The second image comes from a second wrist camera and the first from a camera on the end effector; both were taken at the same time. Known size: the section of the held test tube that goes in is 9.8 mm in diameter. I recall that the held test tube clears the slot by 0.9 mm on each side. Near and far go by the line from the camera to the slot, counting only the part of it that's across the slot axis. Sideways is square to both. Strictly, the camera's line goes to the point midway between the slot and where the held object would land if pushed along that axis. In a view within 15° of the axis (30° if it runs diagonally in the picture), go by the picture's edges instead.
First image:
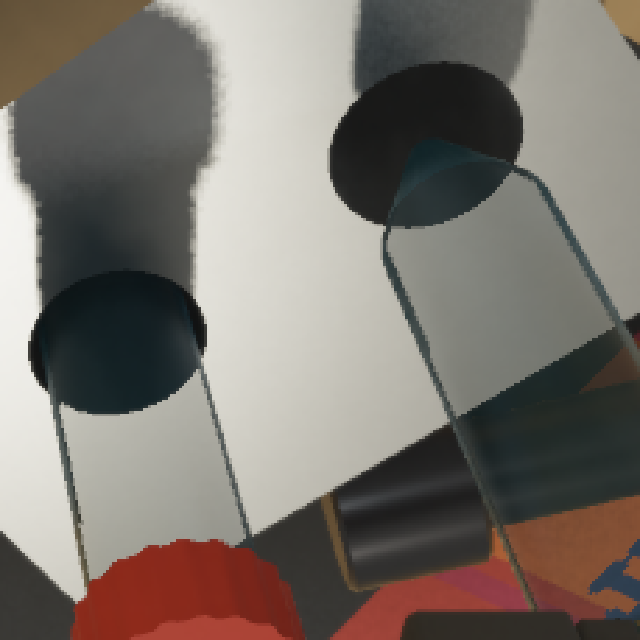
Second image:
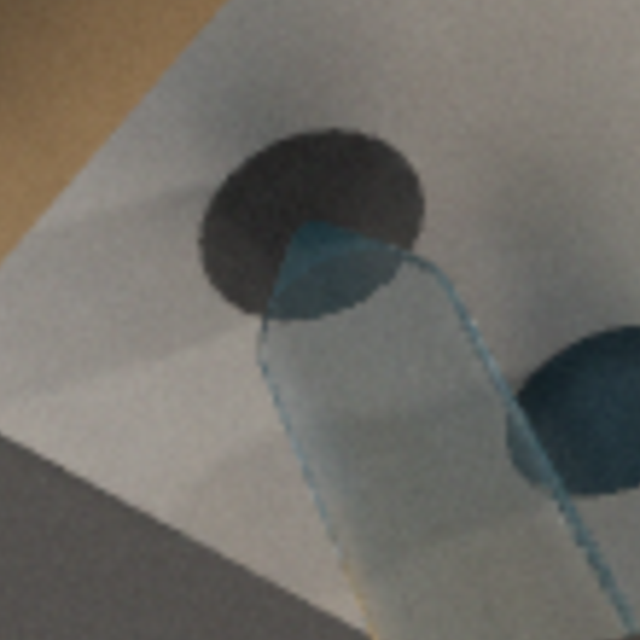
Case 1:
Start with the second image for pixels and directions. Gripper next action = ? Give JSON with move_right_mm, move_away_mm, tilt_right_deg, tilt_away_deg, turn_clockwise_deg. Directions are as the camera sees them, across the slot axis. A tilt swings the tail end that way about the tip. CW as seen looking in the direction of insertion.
{"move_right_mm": 0.2, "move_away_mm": 0.0, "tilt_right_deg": 0, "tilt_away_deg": 0, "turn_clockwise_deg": 0}
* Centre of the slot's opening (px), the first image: [425, 147]
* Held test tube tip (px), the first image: [429, 155]
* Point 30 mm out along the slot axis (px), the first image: [576, 458]
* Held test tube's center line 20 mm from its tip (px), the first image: [525, 350]
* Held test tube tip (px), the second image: [314, 241]
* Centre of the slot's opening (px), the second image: [311, 228]
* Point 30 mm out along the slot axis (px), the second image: [487, 585]
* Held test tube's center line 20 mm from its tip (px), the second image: [422, 467]
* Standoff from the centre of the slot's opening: 1.2 mm
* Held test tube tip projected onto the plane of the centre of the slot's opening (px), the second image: [308, 229]
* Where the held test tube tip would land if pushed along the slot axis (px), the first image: [424, 145]
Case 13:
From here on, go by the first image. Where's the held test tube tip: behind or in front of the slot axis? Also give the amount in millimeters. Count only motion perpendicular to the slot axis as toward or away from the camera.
In front, 0.2 mm
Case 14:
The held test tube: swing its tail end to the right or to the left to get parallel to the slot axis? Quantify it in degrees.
0 degrees
